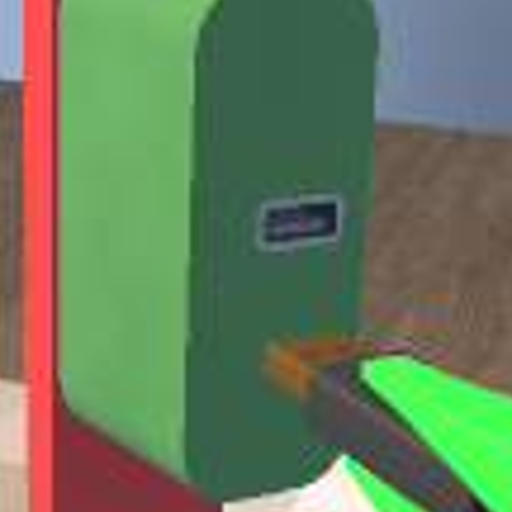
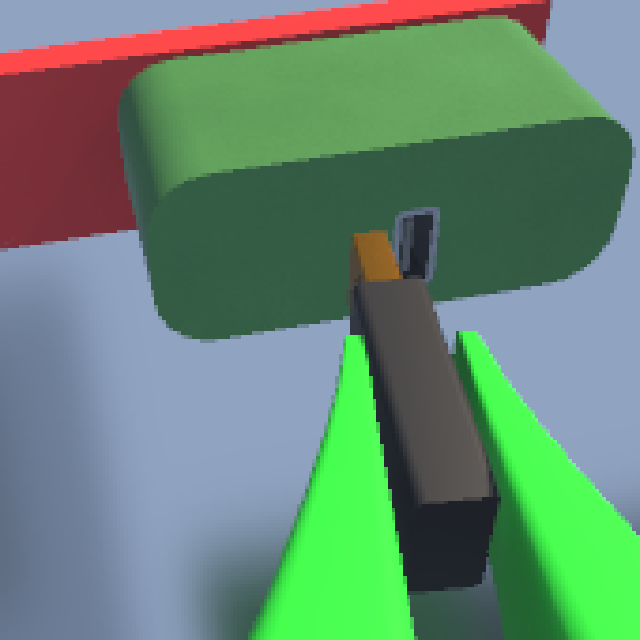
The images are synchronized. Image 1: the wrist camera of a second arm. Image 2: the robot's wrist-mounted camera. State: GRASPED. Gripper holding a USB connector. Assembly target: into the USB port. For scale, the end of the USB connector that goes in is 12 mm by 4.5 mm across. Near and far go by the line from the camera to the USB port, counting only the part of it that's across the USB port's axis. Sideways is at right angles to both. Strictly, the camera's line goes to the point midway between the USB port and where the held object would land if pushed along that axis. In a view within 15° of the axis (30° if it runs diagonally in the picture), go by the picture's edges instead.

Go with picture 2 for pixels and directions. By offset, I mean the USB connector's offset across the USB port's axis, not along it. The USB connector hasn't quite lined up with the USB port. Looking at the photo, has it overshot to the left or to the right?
It has overshot to the left.

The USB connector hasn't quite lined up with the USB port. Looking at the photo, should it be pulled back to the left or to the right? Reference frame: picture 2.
It should be pulled back to the right.
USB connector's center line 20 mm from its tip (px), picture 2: (397, 371)
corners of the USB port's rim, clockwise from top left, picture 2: (402, 217), (433, 212), (426, 278), (396, 283)
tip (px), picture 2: (366, 267)
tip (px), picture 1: (299, 350)
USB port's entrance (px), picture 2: (414, 248)
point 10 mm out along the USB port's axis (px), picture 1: (342, 240)
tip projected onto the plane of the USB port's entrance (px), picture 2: (335, 206)
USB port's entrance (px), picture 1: (300, 222)
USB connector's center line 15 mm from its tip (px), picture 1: (366, 395)

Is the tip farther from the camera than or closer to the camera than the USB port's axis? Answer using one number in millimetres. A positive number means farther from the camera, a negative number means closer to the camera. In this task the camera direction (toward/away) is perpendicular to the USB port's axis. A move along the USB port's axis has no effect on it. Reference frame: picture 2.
-14.5

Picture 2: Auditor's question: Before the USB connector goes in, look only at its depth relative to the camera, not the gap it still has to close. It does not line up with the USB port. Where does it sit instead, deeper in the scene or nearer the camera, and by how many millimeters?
Nearer the camera, 14.5 mm
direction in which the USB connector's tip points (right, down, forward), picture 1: [-0.60, -0.49, 0.64]

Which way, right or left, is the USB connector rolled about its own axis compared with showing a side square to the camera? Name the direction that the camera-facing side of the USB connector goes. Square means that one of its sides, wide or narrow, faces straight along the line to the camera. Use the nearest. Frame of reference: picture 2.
right
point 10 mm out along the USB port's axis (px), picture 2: (437, 288)

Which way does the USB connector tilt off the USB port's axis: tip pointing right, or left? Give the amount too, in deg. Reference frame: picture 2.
6.2 deg right
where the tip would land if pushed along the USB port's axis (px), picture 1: (237, 319)
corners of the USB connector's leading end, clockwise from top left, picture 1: (265, 342), (336, 329), (332, 359), (261, 373)

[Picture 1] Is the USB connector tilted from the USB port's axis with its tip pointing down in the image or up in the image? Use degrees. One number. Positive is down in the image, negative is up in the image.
-5.0
